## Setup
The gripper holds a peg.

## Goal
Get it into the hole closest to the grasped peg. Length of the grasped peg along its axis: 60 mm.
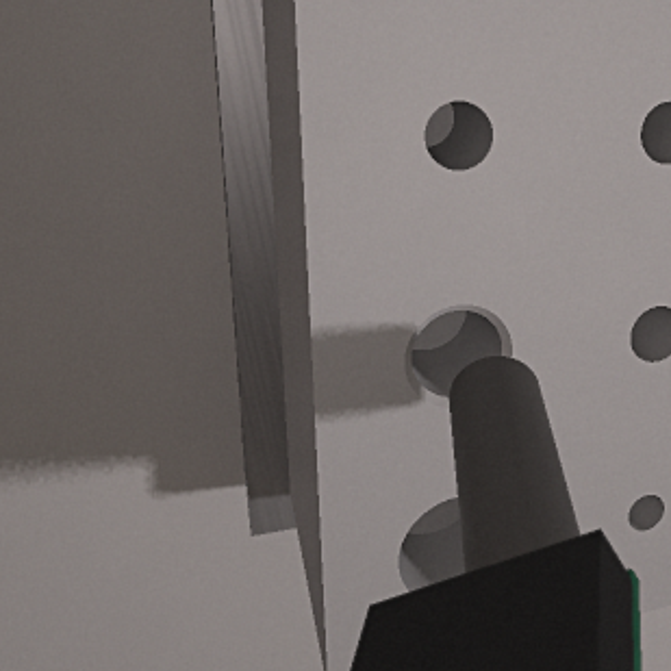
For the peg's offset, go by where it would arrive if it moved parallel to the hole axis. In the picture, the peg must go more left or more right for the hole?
More left
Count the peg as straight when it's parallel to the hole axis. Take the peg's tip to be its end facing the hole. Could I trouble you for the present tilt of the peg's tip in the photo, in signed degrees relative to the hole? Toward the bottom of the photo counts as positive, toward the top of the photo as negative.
-6°
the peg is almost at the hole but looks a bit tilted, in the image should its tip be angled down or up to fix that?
its tip should be angled down.
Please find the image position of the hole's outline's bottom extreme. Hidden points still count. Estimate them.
(462, 399)
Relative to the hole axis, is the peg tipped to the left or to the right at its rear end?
left
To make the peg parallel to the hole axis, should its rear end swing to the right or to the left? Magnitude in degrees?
12 degrees right
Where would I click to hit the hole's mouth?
(459, 357)
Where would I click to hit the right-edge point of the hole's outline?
(504, 349)
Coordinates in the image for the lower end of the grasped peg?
(494, 396)
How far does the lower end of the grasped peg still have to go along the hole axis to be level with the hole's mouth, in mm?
8 mm
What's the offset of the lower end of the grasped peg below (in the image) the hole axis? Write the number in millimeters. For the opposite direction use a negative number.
1
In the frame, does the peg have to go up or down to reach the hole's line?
It has to go up in the frame.
